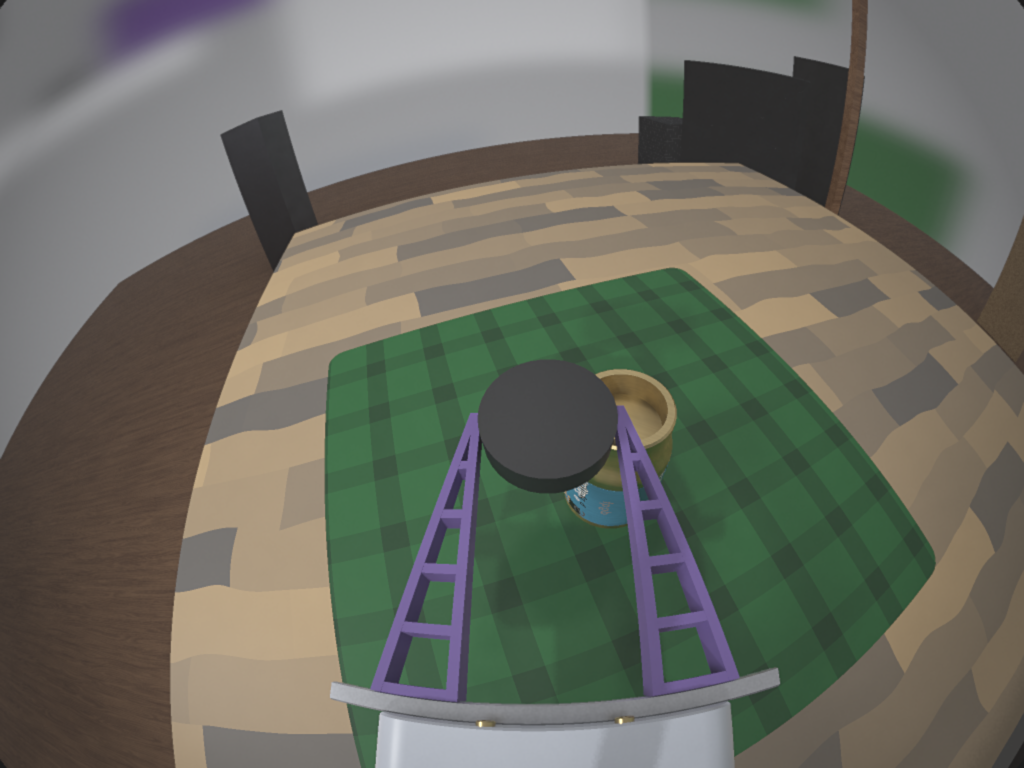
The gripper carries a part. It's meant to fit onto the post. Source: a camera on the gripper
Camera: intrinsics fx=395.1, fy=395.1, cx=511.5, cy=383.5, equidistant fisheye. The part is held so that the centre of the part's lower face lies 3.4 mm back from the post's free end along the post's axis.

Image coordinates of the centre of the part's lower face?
[547, 432]
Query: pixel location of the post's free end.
[625, 405]
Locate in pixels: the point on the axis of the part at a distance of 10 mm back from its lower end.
[547, 419]
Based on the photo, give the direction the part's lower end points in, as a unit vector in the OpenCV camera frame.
[0.08, 0.60, 0.80]
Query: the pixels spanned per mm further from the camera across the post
1.8
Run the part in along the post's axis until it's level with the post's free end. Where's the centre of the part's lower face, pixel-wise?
[548, 438]
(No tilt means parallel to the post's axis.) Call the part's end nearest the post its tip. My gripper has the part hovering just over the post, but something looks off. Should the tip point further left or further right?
Further right.
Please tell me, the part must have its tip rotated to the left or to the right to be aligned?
To the right.
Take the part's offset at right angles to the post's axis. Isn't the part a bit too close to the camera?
Yes
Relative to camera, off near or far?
Near
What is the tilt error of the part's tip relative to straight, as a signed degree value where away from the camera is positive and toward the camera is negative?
+7°
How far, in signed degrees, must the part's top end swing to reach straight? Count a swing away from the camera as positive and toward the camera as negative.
+7°
